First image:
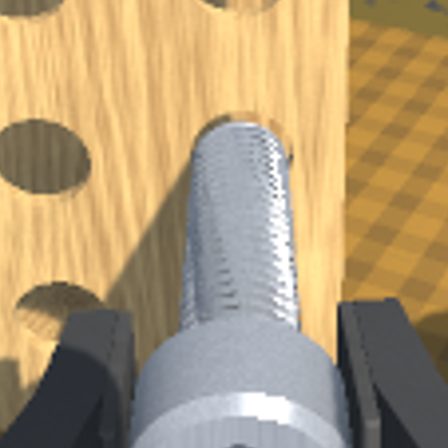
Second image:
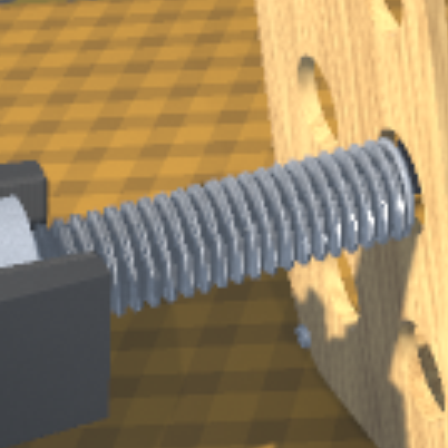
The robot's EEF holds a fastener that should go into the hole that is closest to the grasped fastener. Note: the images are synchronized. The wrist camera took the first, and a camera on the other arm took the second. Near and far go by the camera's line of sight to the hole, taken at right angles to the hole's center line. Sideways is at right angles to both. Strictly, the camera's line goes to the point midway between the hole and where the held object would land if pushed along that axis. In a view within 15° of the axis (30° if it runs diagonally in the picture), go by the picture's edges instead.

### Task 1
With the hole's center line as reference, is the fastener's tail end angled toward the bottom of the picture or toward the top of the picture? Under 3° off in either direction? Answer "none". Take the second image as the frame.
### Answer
up
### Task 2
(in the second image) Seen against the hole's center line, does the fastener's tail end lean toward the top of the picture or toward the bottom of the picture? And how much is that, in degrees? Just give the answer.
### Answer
up, 4°
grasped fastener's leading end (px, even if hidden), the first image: [240, 161]
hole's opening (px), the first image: [241, 155]
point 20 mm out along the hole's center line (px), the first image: [246, 228]
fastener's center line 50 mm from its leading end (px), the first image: [240, 363]
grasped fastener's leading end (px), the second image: [396, 186]
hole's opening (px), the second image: [400, 182]
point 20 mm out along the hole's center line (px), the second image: [279, 222]
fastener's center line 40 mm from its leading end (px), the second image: [144, 252]
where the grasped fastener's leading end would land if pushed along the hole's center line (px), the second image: [399, 185]
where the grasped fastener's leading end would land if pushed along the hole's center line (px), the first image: [240, 159]
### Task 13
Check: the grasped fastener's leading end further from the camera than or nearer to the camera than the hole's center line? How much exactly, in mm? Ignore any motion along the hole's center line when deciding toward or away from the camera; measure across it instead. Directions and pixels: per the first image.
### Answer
further, 0.7 mm
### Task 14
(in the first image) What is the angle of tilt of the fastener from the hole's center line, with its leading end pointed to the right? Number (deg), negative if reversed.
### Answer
2
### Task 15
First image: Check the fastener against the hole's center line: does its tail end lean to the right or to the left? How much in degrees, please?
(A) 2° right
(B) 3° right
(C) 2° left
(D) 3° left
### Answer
C
